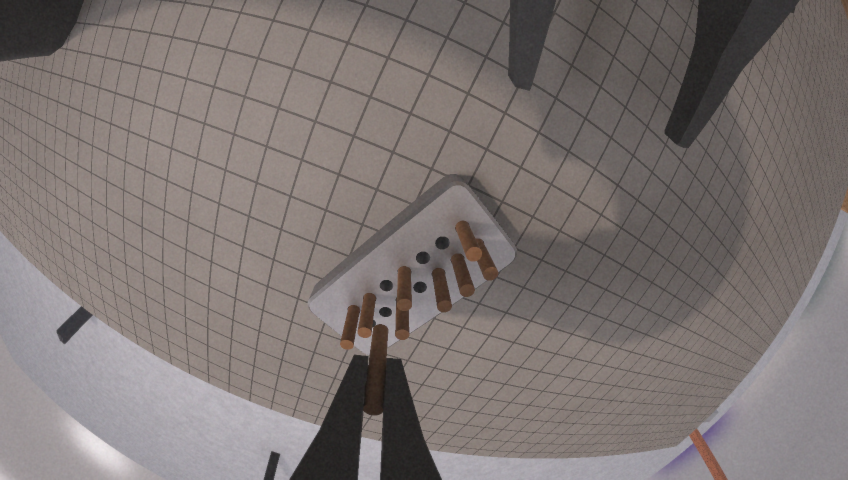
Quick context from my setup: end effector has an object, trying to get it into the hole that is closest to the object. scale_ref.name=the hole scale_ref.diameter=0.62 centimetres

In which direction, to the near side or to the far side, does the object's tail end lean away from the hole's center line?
Near side

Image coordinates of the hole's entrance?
(386, 285)

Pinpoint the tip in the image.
(380, 330)

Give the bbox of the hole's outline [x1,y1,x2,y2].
[379, 279, 393, 291]

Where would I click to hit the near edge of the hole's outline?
(387, 279)

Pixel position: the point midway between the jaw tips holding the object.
(377, 364)

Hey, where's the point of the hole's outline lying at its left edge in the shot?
(379, 285)

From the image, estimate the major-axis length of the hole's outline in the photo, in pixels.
14

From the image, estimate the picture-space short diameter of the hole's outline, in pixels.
11

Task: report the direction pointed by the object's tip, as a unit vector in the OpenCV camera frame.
[-0.03, -0.38, 0.92]

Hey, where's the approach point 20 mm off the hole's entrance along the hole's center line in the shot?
(384, 313)

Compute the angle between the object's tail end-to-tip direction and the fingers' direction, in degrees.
2

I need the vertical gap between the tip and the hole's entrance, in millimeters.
31

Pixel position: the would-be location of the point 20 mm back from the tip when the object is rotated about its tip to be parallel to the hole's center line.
(377, 370)

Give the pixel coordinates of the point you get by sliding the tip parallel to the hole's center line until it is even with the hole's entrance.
(384, 285)
